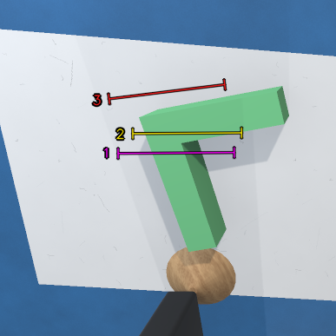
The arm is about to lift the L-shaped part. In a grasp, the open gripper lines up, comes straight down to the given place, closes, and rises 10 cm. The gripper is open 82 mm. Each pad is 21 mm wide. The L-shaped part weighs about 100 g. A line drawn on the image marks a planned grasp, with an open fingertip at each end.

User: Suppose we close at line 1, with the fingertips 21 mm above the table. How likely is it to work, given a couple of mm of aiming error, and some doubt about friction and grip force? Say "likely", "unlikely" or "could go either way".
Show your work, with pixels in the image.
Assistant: Open fingertips: (118, 153) and (234, 152)
Way in: clear.
The fingers overlap it by 9 mm from their tips.
Width at the pads: 25 mm
Once gripped, the pads press on it about 10° from head-on.
Weight: about 100 g
Center of mass: (205, 153), 21 mm horizontally from the middle of where it's gripped
The pads can hold that.
Answer: likely
